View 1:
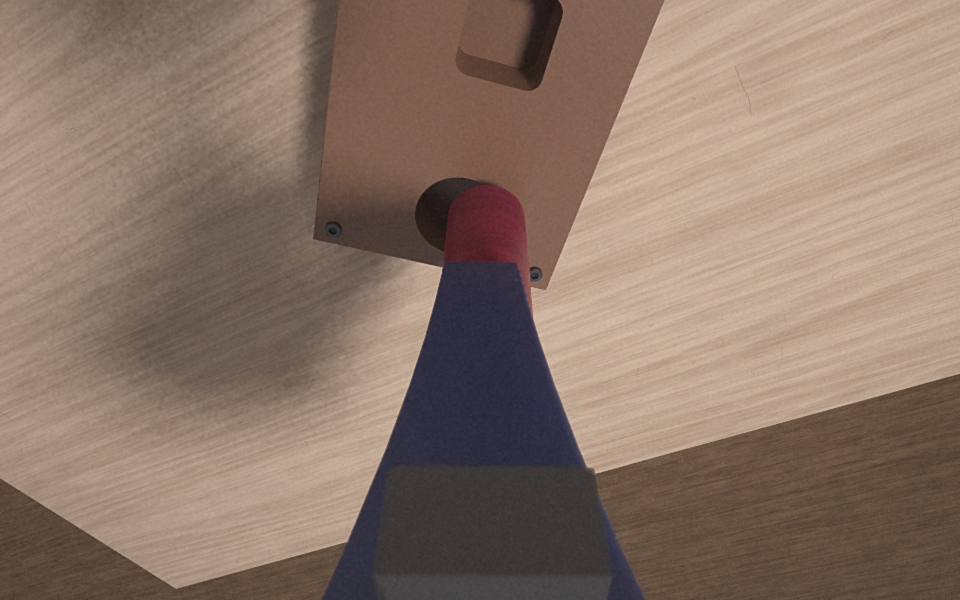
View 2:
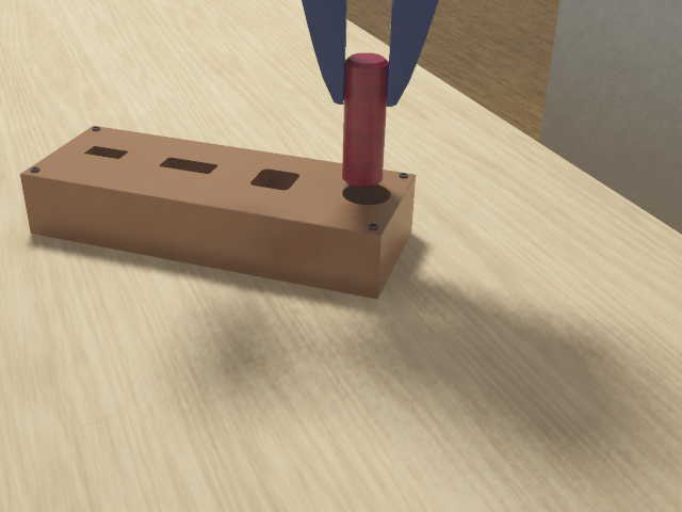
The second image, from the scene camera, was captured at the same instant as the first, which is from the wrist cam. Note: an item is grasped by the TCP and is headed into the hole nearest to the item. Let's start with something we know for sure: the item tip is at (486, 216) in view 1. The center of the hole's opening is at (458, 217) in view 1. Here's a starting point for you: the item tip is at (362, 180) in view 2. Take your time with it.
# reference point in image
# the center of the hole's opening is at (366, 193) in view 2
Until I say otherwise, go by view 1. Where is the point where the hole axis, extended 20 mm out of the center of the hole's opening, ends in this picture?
(455, 257)

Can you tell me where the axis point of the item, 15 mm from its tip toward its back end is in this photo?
(486, 246)

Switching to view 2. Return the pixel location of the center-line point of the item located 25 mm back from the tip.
(364, 135)

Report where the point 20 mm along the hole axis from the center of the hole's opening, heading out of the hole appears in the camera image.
(368, 157)

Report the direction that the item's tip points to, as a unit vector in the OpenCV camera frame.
[-0.02, 0.86, 0.51]

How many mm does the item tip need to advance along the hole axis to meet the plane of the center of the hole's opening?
3.6 mm

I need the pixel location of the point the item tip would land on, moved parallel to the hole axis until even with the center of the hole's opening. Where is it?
(361, 187)

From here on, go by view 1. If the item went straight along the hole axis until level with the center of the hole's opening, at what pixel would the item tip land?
(486, 209)

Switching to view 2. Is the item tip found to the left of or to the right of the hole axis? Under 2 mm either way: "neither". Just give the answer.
left

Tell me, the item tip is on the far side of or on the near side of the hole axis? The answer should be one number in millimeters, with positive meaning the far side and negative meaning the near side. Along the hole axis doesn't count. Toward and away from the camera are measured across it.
7.7

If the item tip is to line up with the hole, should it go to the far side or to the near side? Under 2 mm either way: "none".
near side

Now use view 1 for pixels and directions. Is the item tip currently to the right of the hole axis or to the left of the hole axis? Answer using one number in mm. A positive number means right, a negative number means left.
7.6

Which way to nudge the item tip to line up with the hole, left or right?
left
